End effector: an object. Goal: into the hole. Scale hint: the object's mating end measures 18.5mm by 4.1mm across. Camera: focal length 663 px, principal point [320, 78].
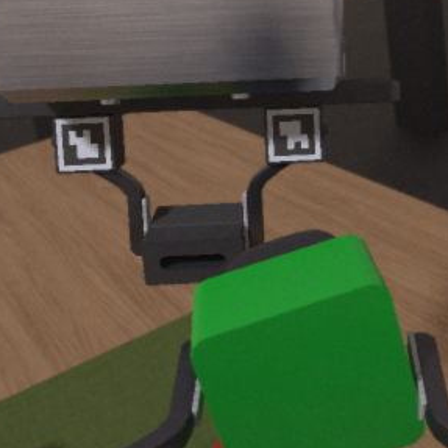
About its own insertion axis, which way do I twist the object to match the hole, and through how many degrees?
Clockwise, through 13 degrees.

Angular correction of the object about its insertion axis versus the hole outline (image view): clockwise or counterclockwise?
clockwise

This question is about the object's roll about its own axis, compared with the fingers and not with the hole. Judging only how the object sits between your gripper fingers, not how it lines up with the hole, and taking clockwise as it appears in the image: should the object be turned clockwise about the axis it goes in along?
Yes

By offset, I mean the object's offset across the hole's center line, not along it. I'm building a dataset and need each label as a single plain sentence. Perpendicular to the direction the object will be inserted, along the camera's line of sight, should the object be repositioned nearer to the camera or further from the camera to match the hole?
It should be repositioned further from the camera.

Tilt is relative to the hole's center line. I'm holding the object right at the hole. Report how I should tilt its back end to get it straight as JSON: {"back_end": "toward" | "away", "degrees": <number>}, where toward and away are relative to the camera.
{"back_end": "away", "degrees": 4}

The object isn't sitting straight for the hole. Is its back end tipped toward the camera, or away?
Toward

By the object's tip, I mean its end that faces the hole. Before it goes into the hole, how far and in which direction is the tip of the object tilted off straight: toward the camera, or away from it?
4° away from the camera

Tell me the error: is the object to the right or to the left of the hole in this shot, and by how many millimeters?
To the right, 23.3 millimeters

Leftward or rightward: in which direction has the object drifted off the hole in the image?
Rightward

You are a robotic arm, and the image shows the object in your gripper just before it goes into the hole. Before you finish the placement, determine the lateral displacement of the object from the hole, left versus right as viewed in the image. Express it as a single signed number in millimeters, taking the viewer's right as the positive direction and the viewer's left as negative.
+23.3 mm

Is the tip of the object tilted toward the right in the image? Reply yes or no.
no

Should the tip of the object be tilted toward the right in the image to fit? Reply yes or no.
yes

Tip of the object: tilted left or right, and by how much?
Left by 7°
